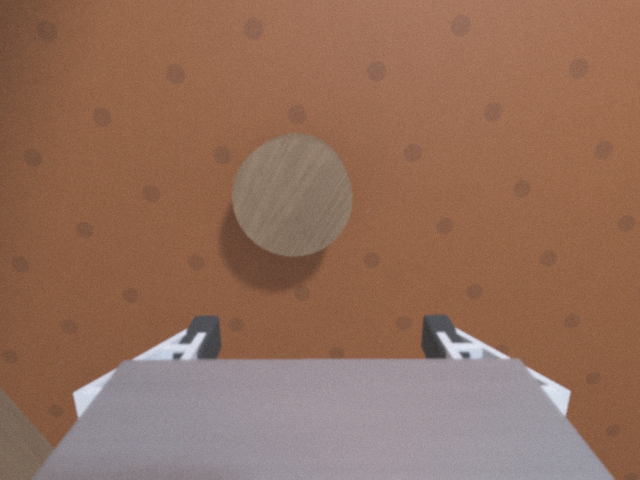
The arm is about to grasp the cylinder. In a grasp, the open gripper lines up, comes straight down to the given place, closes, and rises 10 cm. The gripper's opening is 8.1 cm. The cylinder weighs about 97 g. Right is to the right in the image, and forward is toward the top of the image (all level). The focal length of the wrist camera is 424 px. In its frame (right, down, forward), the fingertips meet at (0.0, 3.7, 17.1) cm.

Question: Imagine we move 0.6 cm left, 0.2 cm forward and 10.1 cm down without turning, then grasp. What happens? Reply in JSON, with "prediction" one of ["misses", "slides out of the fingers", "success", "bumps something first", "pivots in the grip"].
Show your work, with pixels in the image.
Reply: Open fingertips: (247, 247) and (376, 247)
Their height above the table: 2.8 cm
Way in: clear.
The fingers overlap it by 1.6 cm from their tips.
They meet a corner or a slope.
That's too steep for friction to hold.
Answer: {"prediction": "slides out of the fingers"}
